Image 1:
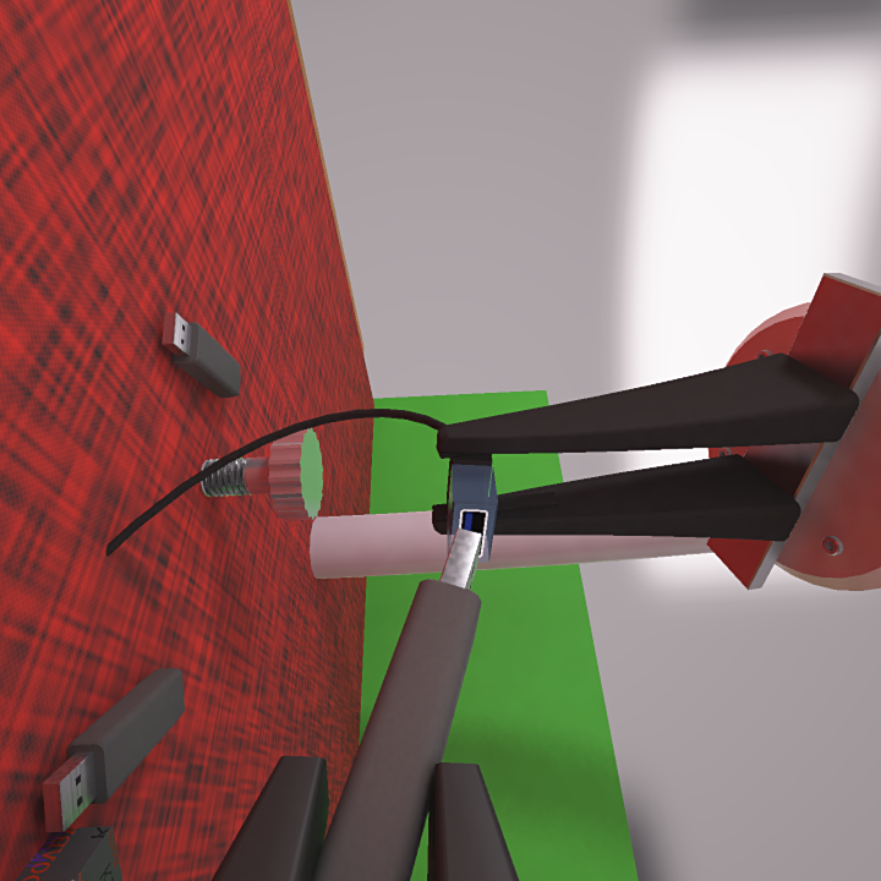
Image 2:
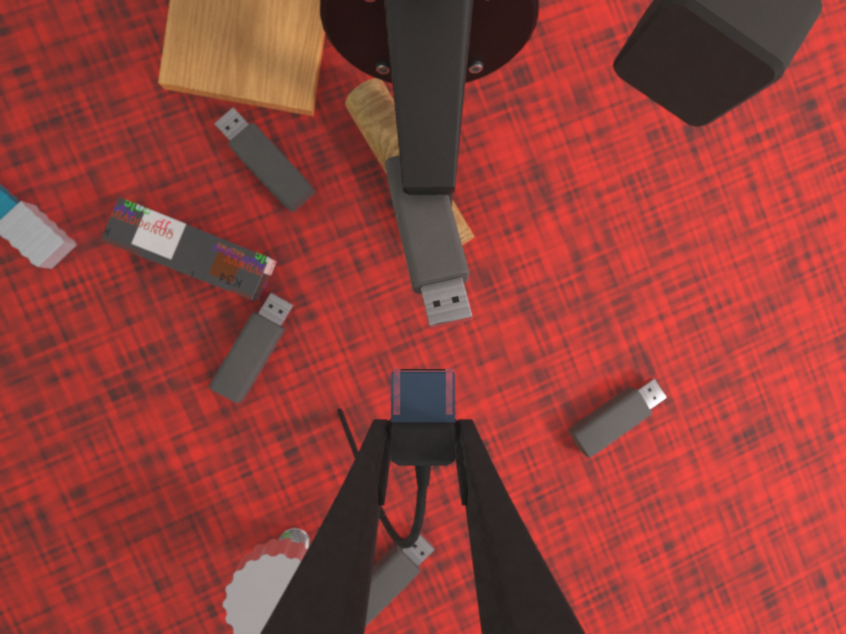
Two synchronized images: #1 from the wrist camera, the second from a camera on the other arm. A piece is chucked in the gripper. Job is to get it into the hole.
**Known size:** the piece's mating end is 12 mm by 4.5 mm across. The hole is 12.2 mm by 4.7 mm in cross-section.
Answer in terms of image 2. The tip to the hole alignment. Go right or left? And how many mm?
7.6 mm left

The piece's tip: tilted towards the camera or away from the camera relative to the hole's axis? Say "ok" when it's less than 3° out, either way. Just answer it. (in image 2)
Towards

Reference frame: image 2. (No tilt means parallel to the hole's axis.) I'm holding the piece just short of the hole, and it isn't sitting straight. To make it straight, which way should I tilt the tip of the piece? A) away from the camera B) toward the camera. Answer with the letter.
A

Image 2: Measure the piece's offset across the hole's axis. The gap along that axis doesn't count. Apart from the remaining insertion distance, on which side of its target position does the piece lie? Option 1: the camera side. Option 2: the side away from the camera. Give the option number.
2

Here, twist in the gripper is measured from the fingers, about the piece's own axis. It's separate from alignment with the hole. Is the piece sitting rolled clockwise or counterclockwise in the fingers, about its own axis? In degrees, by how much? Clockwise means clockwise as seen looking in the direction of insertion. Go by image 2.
2° counterclockwise

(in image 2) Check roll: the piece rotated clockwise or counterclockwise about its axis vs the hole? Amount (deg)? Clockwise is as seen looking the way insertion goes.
1° clockwise

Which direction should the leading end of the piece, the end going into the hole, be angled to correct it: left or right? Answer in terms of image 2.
left

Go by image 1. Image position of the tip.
[467, 549]

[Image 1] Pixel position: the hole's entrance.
[471, 534]

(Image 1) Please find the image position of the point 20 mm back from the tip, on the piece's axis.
[434, 653]

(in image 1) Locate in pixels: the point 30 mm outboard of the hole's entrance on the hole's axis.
[480, 661]

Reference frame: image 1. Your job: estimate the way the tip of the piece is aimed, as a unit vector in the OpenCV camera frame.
[0.29, -0.67, 0.69]

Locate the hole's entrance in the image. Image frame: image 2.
[422, 370]

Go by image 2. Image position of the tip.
[450, 323]

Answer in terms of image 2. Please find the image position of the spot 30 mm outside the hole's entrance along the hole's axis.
[422, 259]

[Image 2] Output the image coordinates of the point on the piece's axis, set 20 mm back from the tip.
[434, 258]

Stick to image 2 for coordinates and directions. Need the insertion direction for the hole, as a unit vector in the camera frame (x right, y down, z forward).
[0.00, 1.00, -0.01]

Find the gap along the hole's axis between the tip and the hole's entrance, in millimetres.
12.6

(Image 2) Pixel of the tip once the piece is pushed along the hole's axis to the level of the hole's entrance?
[450, 369]

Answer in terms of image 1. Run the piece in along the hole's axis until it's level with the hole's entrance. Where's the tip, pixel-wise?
[464, 504]
